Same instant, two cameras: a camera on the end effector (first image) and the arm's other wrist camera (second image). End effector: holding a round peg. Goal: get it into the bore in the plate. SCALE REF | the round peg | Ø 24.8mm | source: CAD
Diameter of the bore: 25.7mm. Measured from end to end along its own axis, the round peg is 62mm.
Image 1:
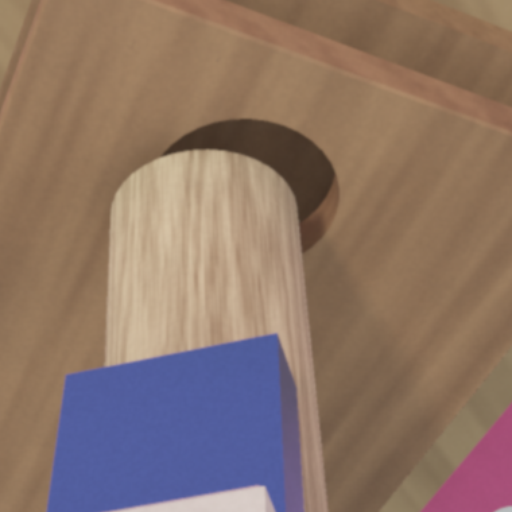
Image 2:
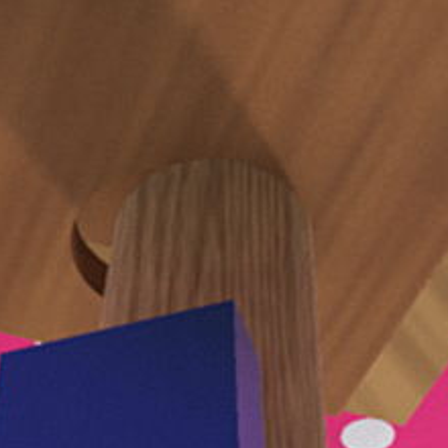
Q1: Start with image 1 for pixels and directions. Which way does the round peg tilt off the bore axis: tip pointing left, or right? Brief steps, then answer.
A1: Tip at x=204, y=217
20 mm back along its center line: x=207, y=336
If it were straight, that would be at x=201, y=321
The difference has a component of 5.8 px right
At about 8.23 px/mm, that's 5.8 / 8.23 = 0.7 mm
Its tail end leans asin(0.7 / 20) = 2° that way, so its tip points left
Answer: left

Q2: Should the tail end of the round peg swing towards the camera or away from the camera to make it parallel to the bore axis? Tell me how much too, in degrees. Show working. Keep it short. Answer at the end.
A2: If it were straight, the round peg would be seen about 39° from end-on
It's seen about 47° from end-on
Its tail end leans 47 - 39 = 8° away from the camera, so its tip points towards the camera
Answer: towards, 8 deg

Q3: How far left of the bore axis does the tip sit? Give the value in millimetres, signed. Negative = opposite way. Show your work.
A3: Tip at x=204, y=217, bore at x=243, y=198
Gap along the axis ≈ 1.9 mm
Pushed straight in, it lands at x=204, y=208
Its miss has a component of 39.0 px left
Scale that way ≈ 7.45 px/mm
Offset = 39.0 / 7.45 = 5.2 mm
Answer: 5.2

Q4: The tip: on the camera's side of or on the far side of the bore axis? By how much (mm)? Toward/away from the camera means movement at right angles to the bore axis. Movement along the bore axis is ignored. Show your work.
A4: Image 1: tip at x=204, y=217, bore at x=243, y=198
Image 2: tip at x=213, y=244, bore at x=171, y=246
Let g be the gap along the axis, d the offset away from image 1's camera, and s the offset to the right in image 1
s ≈ -5.2 mm
In image 1 it looks 2.4 mm out along the axis: 0.62 g + 0.79 d + 0.02 s = 2.4
In image 2 it looks -0.2 mm out along the axis: 0.67 g - 0.74 d + 0.04 s = -0.2
Solving: g = 1.9 mm, d = 1.7 mm
Answer: far side, 1.7 mm
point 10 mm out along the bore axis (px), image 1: x=244, y=246
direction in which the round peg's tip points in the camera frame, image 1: [-0.03, -0.74, 0.67]
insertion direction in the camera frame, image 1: [0.00, -0.64, 0.77]
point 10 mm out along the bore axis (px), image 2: x=171, y=301
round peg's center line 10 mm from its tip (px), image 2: x=211, y=292
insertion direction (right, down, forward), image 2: [0.00, -0.64, 0.77]
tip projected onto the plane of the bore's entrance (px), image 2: x=213, y=234

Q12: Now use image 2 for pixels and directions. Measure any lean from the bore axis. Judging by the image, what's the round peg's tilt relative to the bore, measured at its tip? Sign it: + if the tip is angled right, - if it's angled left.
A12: 2°

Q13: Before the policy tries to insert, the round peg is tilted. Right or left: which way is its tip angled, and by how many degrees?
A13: Right, 2 degrees

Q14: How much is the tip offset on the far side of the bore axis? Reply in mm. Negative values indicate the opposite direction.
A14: -1.9
